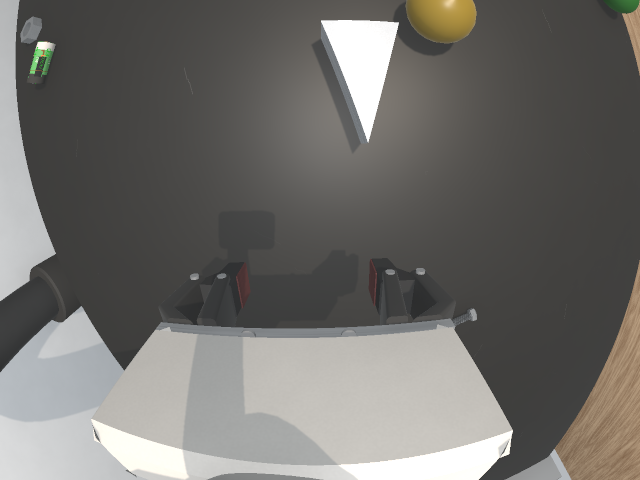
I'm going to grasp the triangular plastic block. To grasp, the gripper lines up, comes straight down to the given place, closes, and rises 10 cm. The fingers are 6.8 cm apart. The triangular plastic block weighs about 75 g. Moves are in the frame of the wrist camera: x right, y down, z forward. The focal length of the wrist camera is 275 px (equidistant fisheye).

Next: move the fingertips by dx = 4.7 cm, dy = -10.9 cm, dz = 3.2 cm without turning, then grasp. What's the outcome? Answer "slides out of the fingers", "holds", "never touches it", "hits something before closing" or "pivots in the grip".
holds

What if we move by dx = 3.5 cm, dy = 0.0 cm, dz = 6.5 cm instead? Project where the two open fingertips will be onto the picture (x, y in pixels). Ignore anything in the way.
(312, 266) and (396, 263)

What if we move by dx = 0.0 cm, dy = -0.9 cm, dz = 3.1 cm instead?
(259, 258) and (361, 255)

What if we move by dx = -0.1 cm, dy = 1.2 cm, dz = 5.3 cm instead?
(265, 283) and (355, 281)

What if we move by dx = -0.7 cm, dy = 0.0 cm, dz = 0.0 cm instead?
(237, 277) and (357, 274)
